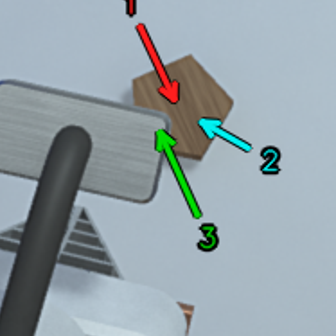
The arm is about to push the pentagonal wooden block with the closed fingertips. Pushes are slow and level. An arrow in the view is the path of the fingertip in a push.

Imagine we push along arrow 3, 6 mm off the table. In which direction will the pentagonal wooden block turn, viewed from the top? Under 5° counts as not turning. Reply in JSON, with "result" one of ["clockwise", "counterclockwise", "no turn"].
{"result": "clockwise"}
